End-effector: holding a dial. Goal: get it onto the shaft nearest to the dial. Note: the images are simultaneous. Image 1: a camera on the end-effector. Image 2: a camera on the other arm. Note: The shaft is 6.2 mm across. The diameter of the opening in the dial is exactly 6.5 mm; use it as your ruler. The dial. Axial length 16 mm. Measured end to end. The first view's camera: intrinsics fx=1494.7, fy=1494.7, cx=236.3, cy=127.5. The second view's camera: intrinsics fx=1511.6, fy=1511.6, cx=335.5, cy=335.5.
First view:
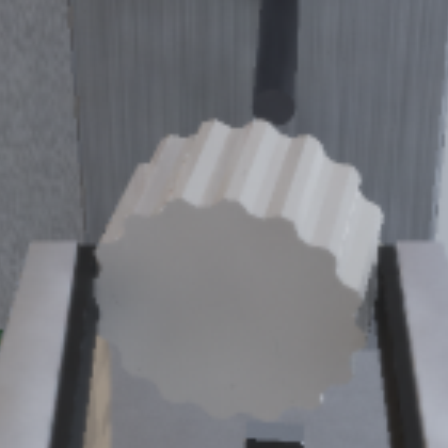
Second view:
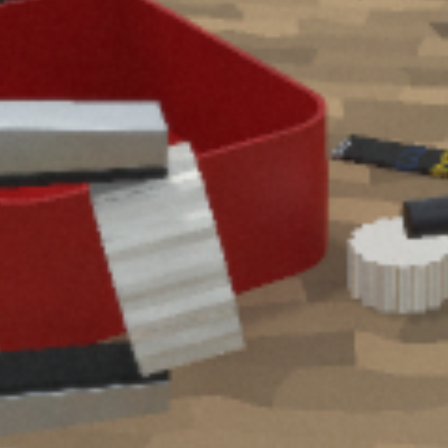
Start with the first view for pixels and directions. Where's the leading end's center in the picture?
[254, 231]
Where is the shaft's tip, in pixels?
[273, 108]
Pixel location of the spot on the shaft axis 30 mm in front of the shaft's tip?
[265, 237]
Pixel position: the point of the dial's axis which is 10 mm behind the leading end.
[236, 281]
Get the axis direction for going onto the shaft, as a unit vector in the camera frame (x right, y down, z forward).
[0.05, -0.55, 0.83]
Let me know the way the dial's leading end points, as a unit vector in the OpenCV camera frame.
[0.22, -0.54, 0.81]
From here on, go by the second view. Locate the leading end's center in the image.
[215, 245]
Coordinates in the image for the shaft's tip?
[407, 220]
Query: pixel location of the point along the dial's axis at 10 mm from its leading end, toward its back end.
[153, 262]
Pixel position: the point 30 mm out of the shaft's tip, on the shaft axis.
[221, 241]
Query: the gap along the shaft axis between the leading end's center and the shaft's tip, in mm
30.6
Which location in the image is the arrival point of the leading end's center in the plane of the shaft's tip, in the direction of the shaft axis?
[404, 223]
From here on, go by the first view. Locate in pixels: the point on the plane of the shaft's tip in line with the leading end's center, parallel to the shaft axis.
[263, 99]
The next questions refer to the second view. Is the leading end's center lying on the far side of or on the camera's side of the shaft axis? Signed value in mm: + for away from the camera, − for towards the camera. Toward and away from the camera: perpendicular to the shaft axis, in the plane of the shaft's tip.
2.0
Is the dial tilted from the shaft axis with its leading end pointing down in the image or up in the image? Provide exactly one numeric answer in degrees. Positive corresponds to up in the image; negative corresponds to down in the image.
8
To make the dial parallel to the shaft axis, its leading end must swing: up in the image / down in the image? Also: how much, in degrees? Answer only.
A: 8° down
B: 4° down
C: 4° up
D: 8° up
A
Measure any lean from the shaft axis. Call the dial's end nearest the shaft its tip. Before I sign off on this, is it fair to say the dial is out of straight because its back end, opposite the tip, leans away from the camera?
Yes
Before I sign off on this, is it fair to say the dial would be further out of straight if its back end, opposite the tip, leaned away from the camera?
Yes
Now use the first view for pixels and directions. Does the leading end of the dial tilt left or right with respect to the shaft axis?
Right
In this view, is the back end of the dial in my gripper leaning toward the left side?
Yes
